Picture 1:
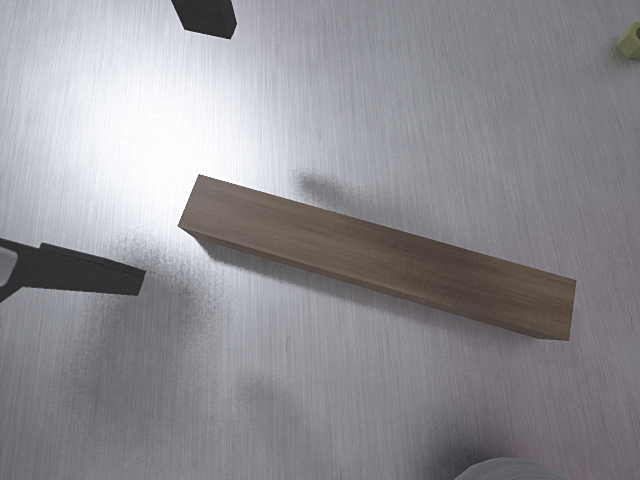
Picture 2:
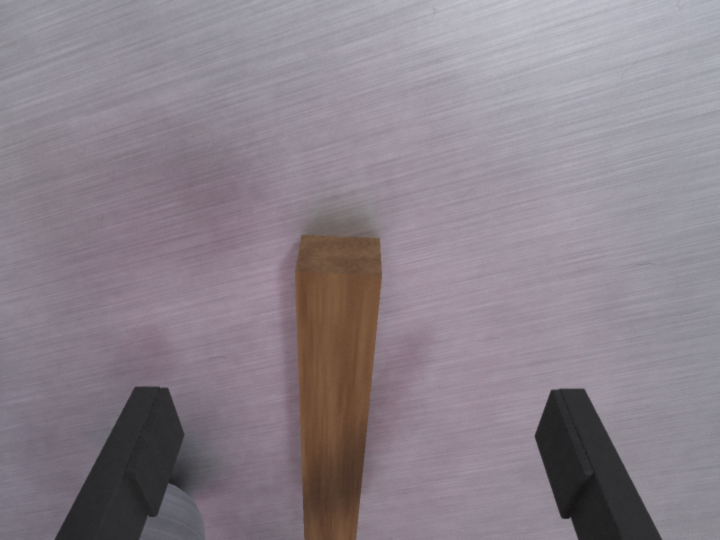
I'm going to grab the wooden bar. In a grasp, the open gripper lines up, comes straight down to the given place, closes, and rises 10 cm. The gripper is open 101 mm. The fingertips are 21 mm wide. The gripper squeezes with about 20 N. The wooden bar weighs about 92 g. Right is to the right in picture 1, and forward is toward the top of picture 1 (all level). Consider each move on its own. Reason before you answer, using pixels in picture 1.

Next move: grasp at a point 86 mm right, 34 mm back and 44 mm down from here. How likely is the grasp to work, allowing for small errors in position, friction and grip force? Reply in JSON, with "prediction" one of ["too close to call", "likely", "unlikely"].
Open fingertips: [350, 355] and [392, 157]
Their height above the table: 33 mm
Way in: clear.
Between the pads: nothing. They close 8 mm short of it.
Answer: {"prediction": "unlikely"}

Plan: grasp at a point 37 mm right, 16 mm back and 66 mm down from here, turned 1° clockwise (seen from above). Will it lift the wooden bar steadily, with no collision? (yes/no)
Open fingertips: [252, 315] and [304, 148]
Their height above the table: 10 mm
Way in: clear.
The fingers overlap it by 14 mm from their tips.
Width at the pads: 31 mm
Once gripped, the pads press on it head-on.
Weight: about 92 g
Center of mass: [370, 257], 53 mm horizontally from the middle of where it's gripped
The pads can hold that.
Answer: yes

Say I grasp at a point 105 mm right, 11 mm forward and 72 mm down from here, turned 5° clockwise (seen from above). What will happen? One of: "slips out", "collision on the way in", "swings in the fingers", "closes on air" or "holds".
Open fingertips: [372, 263] and [417, 113]
Their height above the table: 4 mm
Way in: a finger hits the wooden bar at [395, 266].
Answer: collision on the way in

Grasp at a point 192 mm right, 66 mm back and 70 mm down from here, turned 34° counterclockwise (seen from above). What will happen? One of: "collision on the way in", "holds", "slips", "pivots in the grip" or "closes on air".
Open fingertips: [520, 231] and [612, 412]
Their height above the table: 7 mm
Way in: clear.
The fingers overlap it by 18 mm from their tips.
They meet a corner or a slope.
That's too steep for friction to hold.
Answer: slips
